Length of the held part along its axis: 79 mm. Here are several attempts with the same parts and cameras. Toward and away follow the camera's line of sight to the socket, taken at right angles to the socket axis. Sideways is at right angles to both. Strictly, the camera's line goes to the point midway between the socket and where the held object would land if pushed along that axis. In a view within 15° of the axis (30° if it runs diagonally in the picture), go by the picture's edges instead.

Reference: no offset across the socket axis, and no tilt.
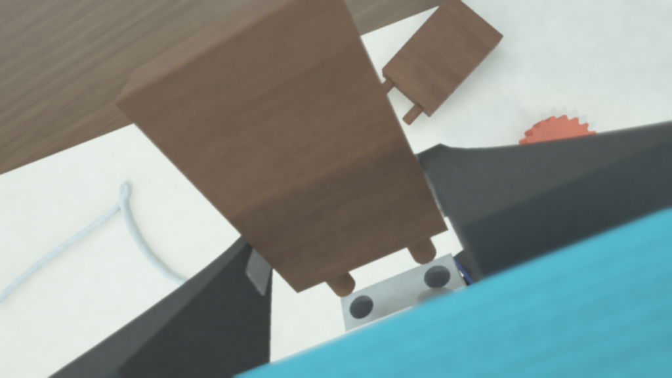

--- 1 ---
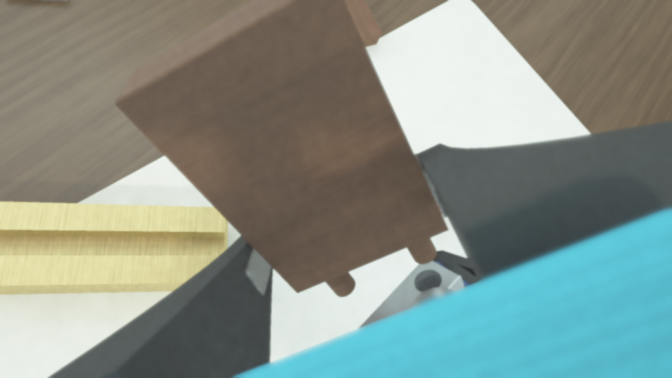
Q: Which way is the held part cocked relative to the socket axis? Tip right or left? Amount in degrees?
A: 5 deg right
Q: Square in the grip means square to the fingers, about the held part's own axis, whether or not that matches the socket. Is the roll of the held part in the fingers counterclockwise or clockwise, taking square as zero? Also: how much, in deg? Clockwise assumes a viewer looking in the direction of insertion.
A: 0 deg
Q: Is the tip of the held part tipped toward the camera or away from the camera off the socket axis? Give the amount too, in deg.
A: 2 deg away
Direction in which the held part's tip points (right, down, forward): [0.44, 0.67, 0.60]
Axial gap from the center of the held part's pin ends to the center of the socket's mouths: 6.8 mm

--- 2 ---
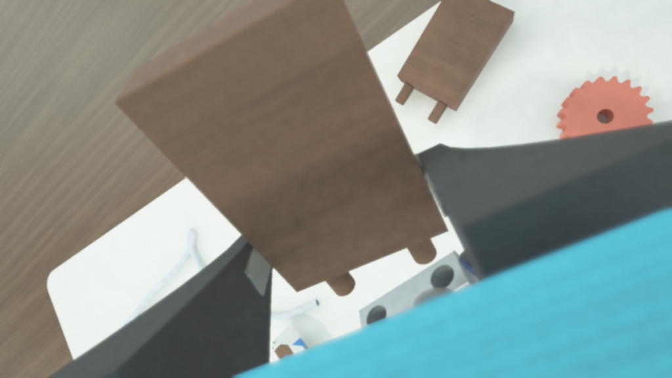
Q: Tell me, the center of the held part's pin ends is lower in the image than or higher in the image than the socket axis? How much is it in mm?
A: 1.7 mm higher
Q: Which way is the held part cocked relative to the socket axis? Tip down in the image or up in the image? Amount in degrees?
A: 11 deg down
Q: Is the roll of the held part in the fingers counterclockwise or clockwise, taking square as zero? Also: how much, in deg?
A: 1 deg clockwise
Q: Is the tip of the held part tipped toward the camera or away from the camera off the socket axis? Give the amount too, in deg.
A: 11 deg away
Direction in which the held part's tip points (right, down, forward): [0.44, 0.67, 0.60]
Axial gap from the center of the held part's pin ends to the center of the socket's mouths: 14.7 mm

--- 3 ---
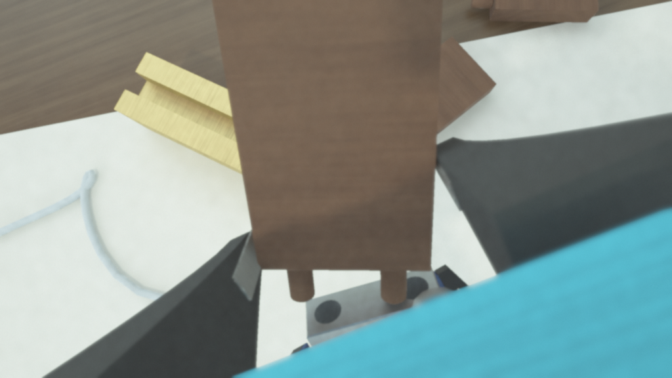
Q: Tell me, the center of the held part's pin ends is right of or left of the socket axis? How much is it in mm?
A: 5.5 mm left
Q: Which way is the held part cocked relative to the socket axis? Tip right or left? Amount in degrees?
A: 15 deg left
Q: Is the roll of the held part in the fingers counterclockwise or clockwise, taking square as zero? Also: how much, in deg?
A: 6 deg clockwise
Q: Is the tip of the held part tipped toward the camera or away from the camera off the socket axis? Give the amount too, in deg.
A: 6 deg toward
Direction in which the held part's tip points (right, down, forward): [0.06, 0.90, 0.43]
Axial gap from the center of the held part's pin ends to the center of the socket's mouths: 3.8 mm

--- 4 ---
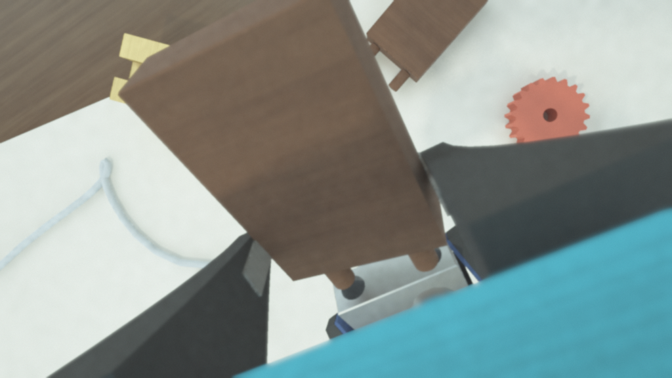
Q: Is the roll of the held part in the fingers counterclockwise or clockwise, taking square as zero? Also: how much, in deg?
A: 12 deg clockwise
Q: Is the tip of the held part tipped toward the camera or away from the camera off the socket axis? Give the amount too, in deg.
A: 5 deg toward
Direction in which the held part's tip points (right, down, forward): [0.44, 0.67, 0.60]
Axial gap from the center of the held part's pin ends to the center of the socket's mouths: 6.2 mm

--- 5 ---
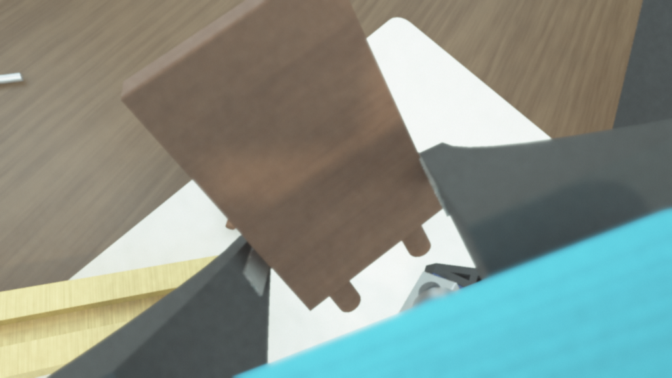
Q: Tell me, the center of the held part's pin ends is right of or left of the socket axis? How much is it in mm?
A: 2.1 mm right
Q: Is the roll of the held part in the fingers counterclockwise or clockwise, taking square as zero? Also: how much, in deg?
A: 21 deg counterclockwise
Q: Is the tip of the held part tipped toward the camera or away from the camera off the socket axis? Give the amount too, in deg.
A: 3 deg toward
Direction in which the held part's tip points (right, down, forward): [0.45, 0.70, 0.55]
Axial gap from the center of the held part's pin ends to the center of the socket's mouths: 27.8 mm

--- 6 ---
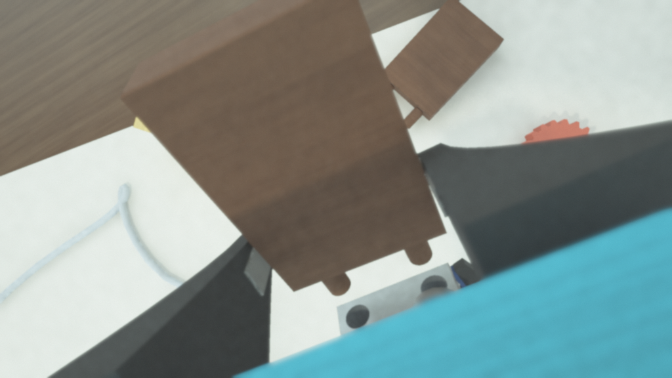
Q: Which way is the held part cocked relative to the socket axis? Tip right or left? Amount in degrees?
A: 2 deg left
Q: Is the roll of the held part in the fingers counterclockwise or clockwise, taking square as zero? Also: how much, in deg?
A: 0 deg
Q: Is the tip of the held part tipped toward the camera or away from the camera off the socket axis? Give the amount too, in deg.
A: 2 deg away
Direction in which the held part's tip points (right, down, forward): [0.40, 0.67, 0.63]
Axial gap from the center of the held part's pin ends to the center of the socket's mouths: 12.1 mm

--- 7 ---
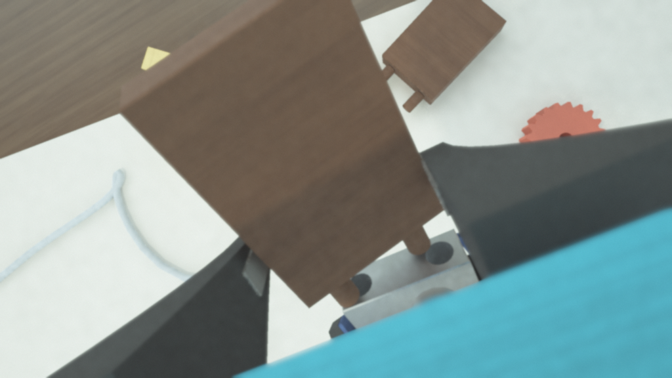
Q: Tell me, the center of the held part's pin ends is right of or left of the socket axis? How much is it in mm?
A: 3.8 mm left
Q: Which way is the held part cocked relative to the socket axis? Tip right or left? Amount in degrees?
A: 1 deg right
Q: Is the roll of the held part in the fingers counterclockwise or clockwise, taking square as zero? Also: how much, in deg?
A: 17 deg counterclockwise
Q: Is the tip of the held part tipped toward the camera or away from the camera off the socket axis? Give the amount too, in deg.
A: 0 deg
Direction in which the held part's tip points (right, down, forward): [0.44, 0.67, 0.60]
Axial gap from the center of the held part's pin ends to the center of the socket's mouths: 1.5 mm
